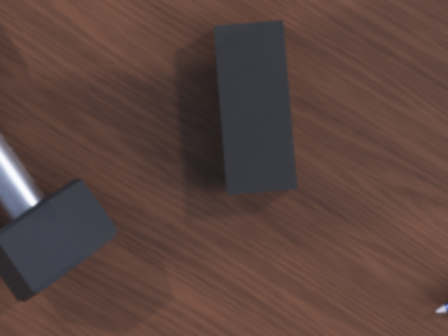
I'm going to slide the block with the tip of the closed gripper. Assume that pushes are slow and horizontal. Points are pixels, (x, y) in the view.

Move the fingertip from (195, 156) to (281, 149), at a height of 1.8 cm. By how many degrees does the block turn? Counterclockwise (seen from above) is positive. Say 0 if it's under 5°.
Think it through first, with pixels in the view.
In the view, it goes mostly right.
The center of mass is at (254, 107).
The push's line passes below the center of mass.
Pushing right, below the center of mass, turns it counterclockwise.
Answer: 43
